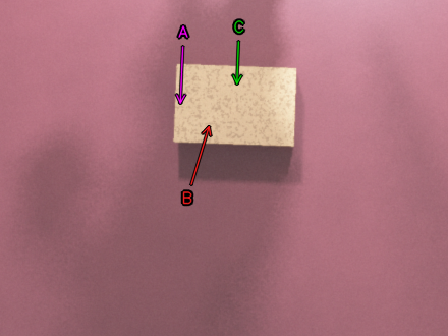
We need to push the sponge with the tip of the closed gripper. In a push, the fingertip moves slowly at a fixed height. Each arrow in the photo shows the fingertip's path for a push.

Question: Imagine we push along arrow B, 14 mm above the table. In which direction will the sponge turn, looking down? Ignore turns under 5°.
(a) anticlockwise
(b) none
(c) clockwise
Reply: c
